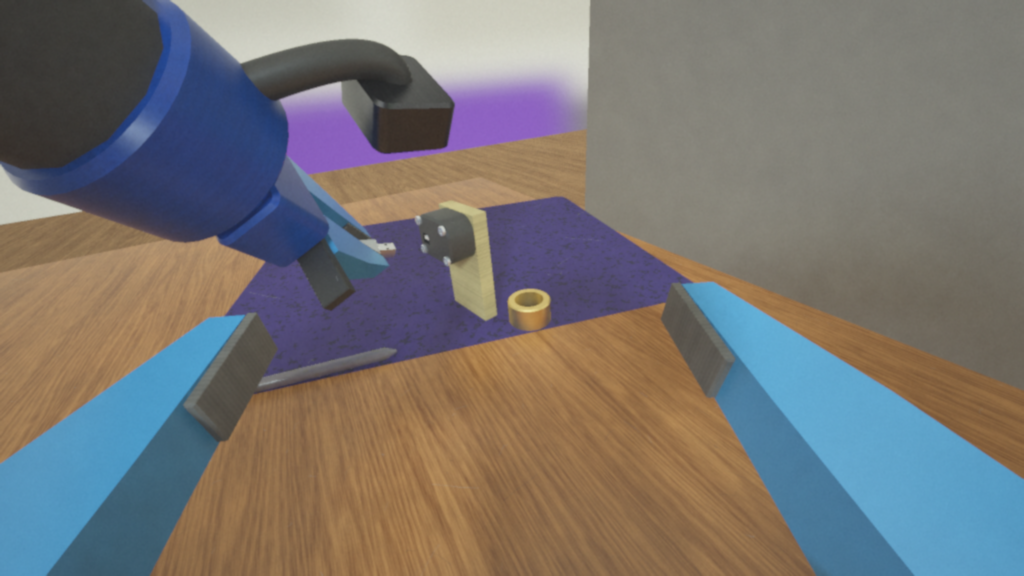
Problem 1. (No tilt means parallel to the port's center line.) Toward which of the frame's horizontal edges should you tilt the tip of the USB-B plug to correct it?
Toward the top edge
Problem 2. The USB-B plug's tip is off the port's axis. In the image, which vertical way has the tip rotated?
Down
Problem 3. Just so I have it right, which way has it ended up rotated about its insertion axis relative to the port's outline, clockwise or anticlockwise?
Clockwise
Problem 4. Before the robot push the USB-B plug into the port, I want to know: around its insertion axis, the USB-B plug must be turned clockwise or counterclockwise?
Counterclockwise
